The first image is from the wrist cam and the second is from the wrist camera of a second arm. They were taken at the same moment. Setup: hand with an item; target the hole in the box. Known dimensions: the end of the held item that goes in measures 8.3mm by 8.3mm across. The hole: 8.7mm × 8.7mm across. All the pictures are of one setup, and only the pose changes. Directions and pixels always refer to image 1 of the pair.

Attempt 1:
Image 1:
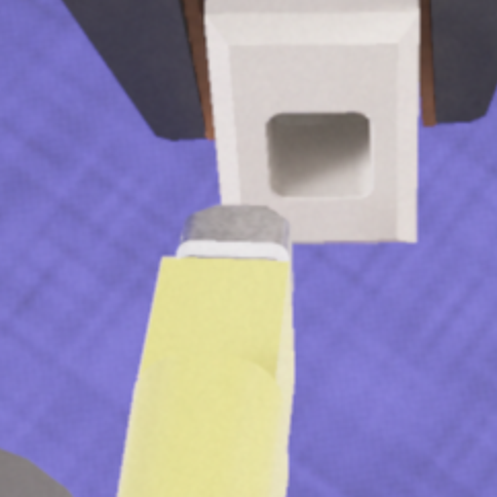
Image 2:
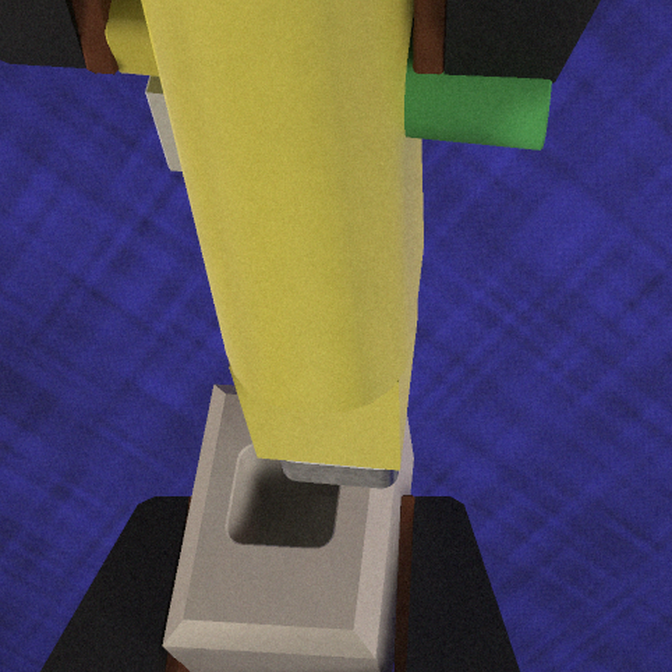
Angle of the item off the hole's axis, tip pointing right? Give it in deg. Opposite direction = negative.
4

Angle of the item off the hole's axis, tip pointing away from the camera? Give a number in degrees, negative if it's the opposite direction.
0

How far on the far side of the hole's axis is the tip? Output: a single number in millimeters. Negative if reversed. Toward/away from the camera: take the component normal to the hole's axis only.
0.6

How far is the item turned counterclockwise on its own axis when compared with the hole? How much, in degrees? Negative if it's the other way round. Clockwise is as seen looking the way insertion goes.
0
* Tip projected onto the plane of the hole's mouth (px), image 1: x=246, y=160
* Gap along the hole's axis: 9.2 mm

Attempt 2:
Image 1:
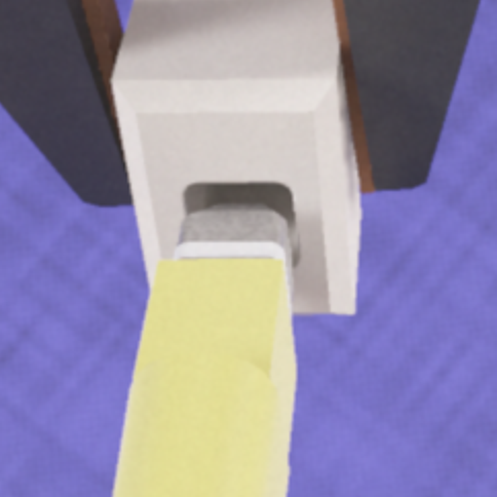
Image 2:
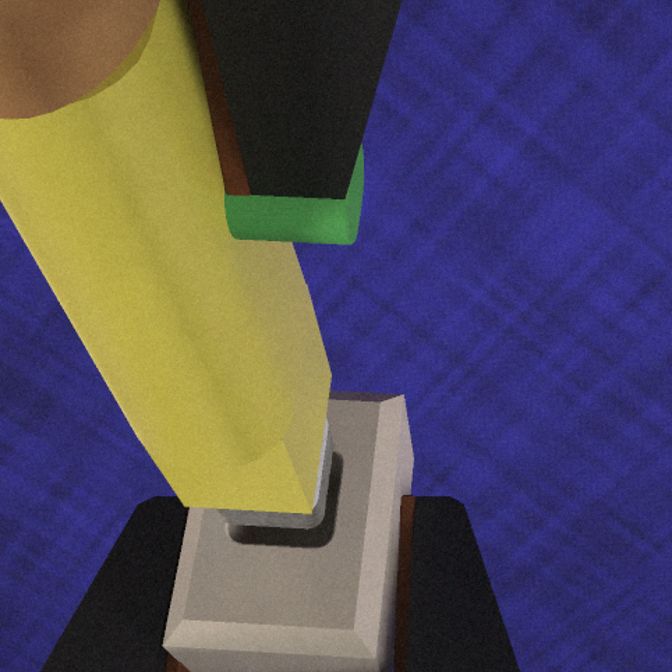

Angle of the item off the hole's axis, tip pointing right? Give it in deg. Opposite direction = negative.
0

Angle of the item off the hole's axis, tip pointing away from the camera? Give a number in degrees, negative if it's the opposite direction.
0

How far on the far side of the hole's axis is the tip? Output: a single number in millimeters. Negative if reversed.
0.0

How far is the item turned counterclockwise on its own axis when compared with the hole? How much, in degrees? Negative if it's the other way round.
0
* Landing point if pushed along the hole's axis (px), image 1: x=242, y=227
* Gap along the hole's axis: 0.2 mm

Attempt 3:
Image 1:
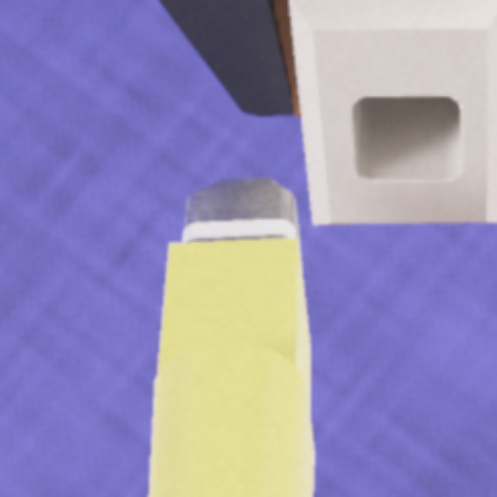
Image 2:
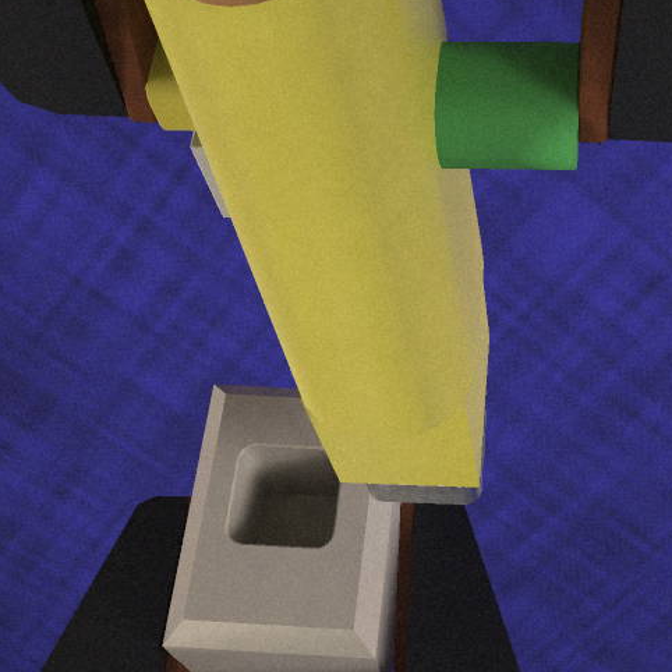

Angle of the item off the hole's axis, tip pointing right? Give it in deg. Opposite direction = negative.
-3

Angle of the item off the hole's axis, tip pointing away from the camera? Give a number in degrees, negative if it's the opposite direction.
1

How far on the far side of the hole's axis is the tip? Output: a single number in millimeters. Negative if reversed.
1.6

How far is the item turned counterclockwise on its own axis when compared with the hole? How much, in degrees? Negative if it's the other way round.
0
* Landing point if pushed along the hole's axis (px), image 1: x=253, y=142
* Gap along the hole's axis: 7.3 mm

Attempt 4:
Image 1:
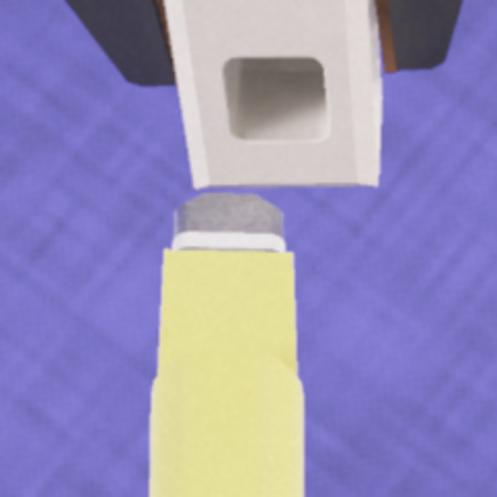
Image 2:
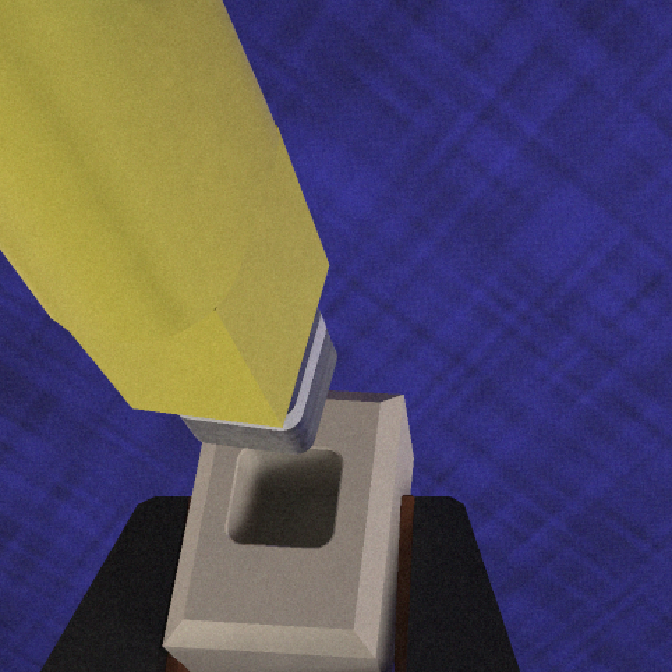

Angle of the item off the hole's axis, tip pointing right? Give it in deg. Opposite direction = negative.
-5

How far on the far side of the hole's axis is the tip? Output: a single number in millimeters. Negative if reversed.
-0.3

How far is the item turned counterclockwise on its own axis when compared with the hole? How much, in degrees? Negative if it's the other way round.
-7
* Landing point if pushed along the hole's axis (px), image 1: x=246, y=93
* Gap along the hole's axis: 17.2 mm

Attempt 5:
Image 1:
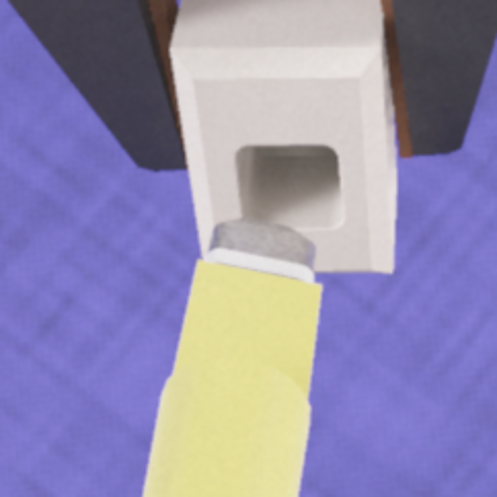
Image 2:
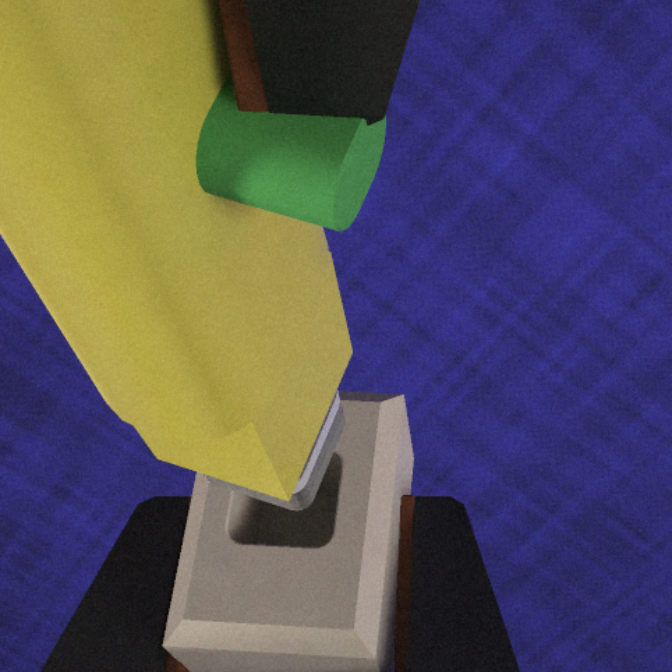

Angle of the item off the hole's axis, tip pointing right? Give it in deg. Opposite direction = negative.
1

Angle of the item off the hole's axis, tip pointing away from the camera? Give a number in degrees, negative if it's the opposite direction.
2

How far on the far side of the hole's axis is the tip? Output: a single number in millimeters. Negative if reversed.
-0.7

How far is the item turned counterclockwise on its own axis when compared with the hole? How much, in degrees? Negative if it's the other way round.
-15
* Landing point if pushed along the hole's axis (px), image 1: x=271, y=179
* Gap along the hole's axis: 9.1 mm
